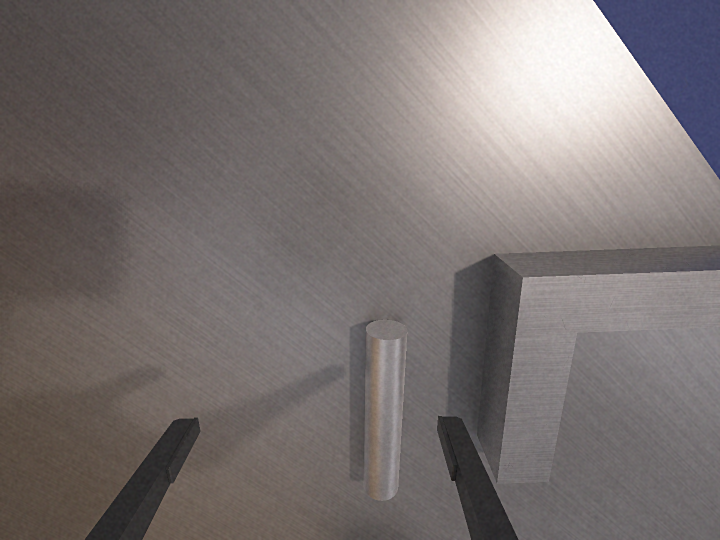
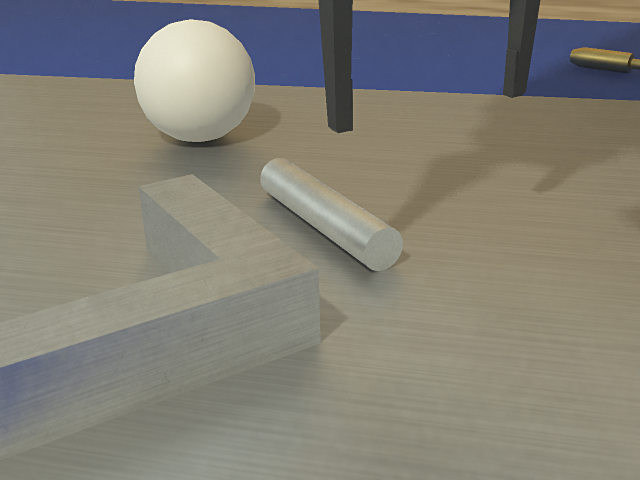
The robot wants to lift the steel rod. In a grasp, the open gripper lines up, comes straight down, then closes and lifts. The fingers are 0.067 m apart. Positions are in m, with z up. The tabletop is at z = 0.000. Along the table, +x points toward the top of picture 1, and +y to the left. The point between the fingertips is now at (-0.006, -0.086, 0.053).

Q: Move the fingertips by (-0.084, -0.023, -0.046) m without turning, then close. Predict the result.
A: The fingers miss it, and close on air.

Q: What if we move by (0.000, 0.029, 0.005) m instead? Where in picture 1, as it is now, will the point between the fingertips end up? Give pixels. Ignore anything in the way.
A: (207, 439)

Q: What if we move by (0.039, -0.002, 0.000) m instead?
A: (322, 295)
